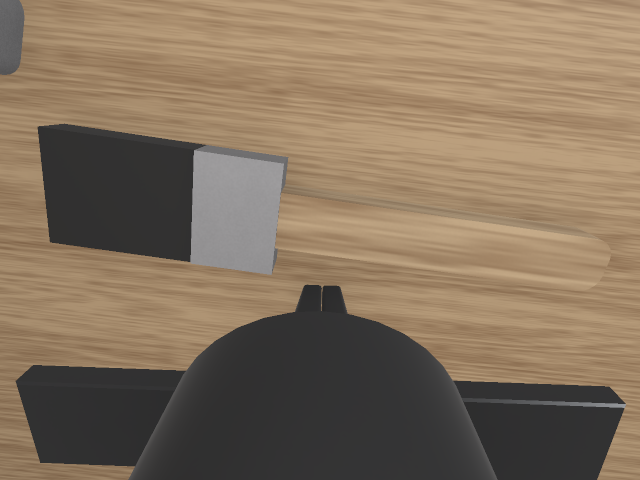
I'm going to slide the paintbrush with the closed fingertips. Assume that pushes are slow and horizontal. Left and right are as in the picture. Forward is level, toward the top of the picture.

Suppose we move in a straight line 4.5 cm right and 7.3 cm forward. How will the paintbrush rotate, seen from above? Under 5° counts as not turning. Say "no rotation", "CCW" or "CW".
CCW
